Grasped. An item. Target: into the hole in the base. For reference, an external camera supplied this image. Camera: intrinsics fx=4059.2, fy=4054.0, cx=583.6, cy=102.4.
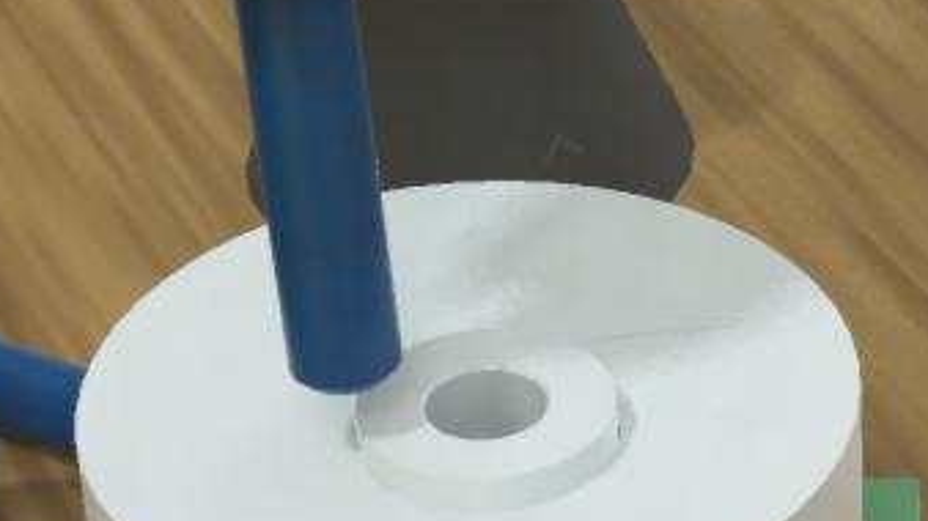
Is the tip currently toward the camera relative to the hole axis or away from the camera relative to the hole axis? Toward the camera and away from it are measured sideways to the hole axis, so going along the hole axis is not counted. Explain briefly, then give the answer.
Tip at [347, 372], hole at [485, 401]
Gap along the axis ≈ 4.0 mm
Pushed straight in, it lands at [352, 422]
Its miss has a component of 9.5 px toward the camera
Scale that way ≈ 8.68 px/mm
Offset = 9.5 / 8.68 = 1.1 mm
=> Toward
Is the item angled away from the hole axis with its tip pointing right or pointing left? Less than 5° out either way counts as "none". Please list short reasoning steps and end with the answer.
Tip at [347, 372]
20 mm back along its center line: [308, 98]
If it were straight, that would be at [322, 108]
The difference has a component of 14.0 px left
At about 15.98 px/mm, that's 14.0 / 15.98 = 0.9 mm
Its tail end leans asin(0.9 / 20) = 3° that way, so its tip points right
=> none
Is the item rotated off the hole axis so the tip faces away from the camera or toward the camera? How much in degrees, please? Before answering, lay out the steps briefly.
If it were straight, the item would be seen about 56° from end-on
It's seen about 60° from end-on
Its tail end leans 60 - 56 = 4° away from the camera, so its tip points toward the camera
=> 4° toward
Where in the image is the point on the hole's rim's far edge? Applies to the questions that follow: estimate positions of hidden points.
[481, 367]
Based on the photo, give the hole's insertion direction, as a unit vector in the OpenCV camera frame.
[0.05, 0.86, 0.51]
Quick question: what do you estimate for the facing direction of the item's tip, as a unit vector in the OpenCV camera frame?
[0.10, 0.89, 0.44]
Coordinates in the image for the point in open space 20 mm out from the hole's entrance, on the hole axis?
[466, 142]
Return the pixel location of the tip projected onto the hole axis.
[481, 351]
